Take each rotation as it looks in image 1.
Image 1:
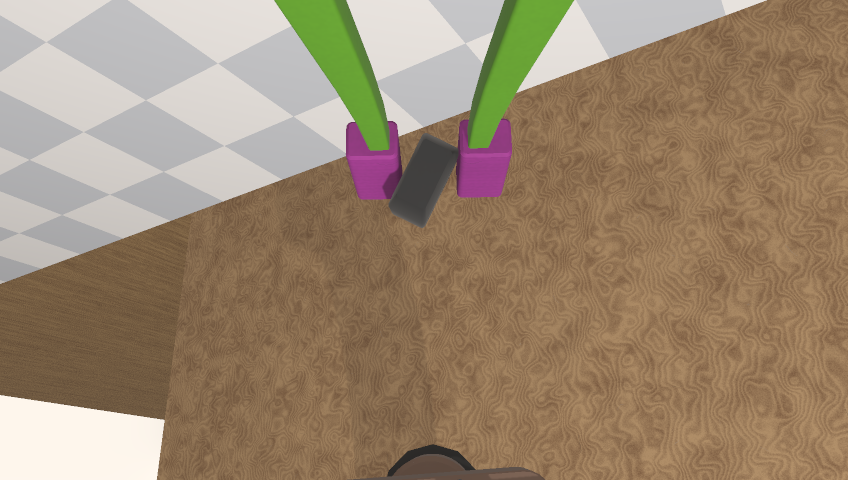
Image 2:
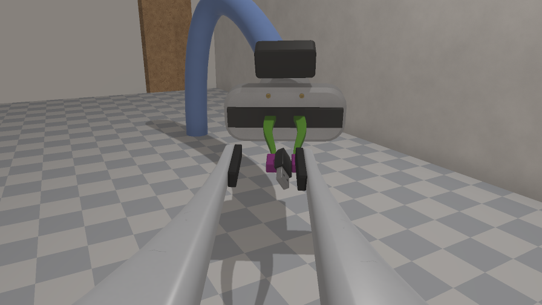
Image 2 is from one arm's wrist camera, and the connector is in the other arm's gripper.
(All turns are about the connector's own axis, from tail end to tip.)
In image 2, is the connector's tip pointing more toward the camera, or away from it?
Toward

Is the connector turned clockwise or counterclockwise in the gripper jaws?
Clockwise

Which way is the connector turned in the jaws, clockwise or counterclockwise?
Clockwise
